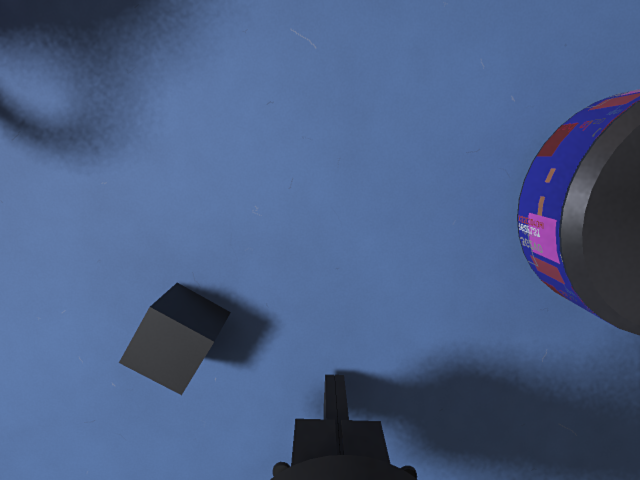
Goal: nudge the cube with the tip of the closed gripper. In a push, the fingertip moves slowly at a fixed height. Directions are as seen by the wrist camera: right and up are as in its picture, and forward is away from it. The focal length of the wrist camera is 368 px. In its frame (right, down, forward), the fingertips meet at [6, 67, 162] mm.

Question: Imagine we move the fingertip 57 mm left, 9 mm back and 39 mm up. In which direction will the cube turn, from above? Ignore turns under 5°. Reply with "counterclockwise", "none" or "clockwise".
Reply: counterclockwise
